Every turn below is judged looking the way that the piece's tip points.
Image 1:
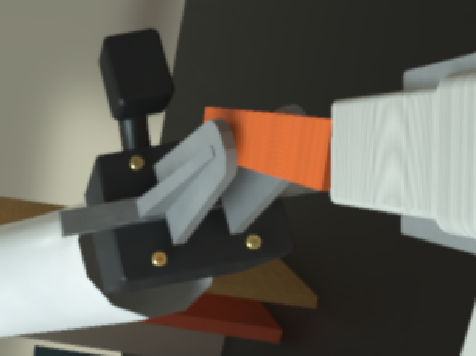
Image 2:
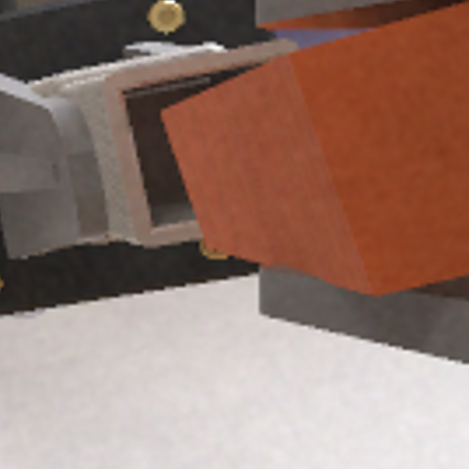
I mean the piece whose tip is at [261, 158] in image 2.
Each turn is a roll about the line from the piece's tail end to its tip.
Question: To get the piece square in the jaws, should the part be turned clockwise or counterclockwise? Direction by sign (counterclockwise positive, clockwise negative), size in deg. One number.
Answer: -16
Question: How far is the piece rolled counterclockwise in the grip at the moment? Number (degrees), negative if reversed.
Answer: 16
